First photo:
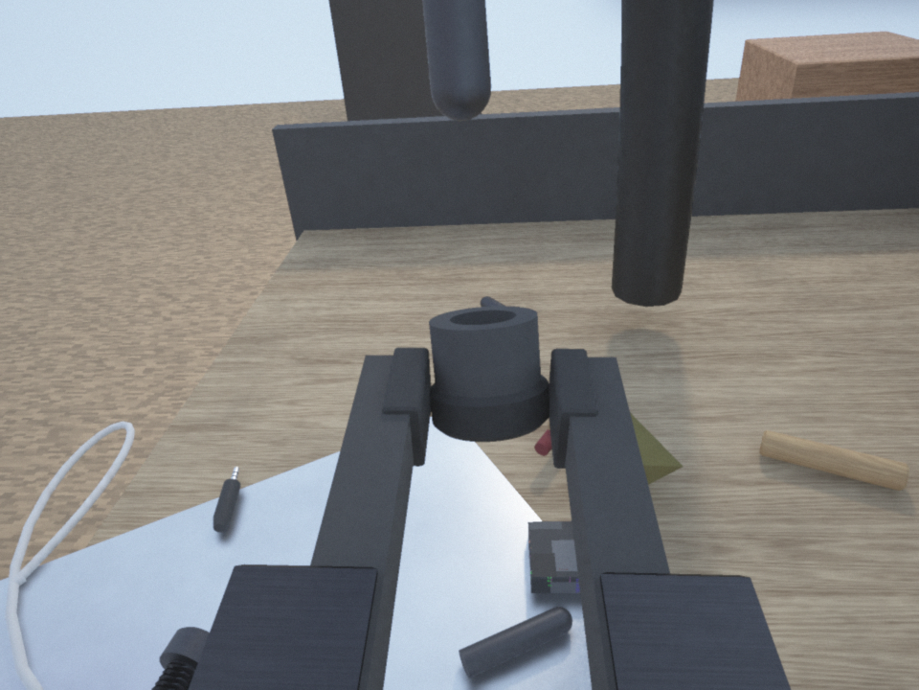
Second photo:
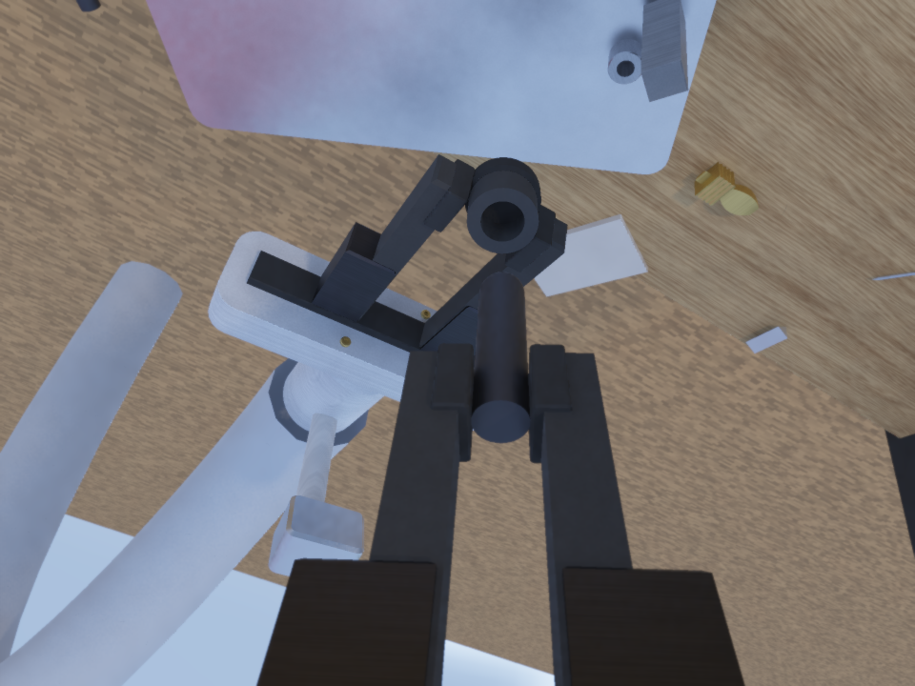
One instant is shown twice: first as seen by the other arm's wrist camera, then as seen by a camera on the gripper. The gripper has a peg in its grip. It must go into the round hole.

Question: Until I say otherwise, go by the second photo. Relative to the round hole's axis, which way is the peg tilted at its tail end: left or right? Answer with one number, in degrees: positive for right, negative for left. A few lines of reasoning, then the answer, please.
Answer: Tip at (502, 282)
50 mm back along its center line: (500, 406)
If it were straight, that would be at (500, 406)
The difference has a component of 0.0 px left
At about 4.72 px/mm, that's 0.0 / 4.72 = 0.0 mm
Its tail end leans asin(0.0 / 50) = 0° that way
Final answer: 0
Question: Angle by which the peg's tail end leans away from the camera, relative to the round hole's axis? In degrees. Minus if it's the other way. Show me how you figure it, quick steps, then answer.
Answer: Tip at (502, 282)
50 mm back along its center line: (500, 406)
If it were straight, that would be at (500, 406)
The difference has a component of 0.0 px toward the camera
At about 3.49 px/mm, that's 0.0 / 3.49 = 0.0 mm
Its tail end leans asin(0.0 / 50) = 0° that way
Final answer: 0
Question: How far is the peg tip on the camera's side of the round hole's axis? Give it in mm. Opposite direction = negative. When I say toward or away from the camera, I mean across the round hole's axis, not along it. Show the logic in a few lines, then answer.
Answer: The second photo: tip at (502, 282), round hole at (502, 221)
The first photo: tip at (463, 120), round hole at (483, 317)
Let g be the gap along the axis, d the offset away from the second photo's camera, and s the offset to the right in the second photo
s ≈ 0.0 mm
In the second photo it looks 16.5 mm out along the axis: 0.44 g + 0.9 d = 16.5
In the first photo it looks 40.1 mm out along the axis: 0.98 g - 0.18 d + 0.11 s = 40.1
Solving: g = 40.6 mm, d = -1.5 mm
Final answer: 1.5
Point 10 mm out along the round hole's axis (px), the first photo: (479, 271)
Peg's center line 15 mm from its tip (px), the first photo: (457, 40)
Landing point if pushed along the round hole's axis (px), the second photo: (502, 217)
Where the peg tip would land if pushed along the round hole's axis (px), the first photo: (479, 316)
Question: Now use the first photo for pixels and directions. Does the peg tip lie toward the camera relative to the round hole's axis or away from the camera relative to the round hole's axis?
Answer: Away
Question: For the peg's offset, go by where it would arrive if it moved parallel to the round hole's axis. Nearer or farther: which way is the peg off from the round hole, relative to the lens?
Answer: Farther
